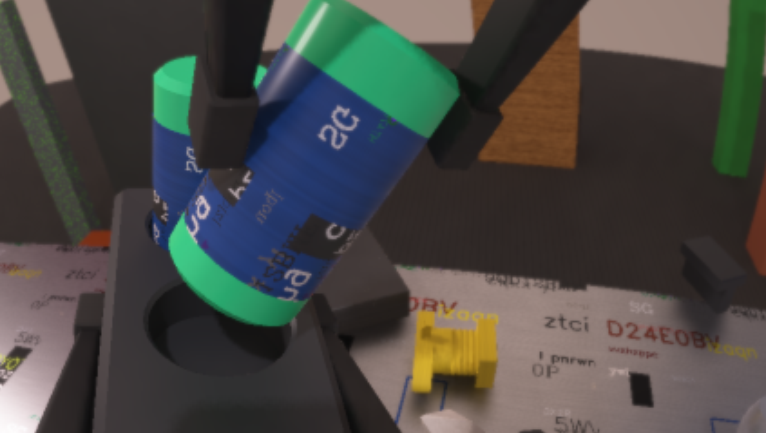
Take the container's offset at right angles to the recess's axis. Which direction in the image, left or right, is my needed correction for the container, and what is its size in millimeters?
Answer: Left, 1.1 mm

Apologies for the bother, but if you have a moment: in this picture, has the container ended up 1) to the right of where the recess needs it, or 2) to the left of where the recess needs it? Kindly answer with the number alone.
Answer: 1

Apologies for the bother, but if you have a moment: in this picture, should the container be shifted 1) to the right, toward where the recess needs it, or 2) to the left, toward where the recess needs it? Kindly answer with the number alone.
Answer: 2

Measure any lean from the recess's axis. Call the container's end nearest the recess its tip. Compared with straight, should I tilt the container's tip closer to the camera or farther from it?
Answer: Farther from the camera.

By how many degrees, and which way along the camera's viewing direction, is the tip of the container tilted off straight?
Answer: 7.5° toward the camera

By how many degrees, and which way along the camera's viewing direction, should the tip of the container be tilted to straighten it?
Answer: 7.5° away from the camera

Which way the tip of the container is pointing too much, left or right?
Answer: It points too much to the left.

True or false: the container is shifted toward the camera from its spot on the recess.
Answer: True

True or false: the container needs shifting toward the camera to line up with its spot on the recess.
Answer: False

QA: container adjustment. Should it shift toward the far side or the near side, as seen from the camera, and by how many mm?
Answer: Far side, 3.1 mm
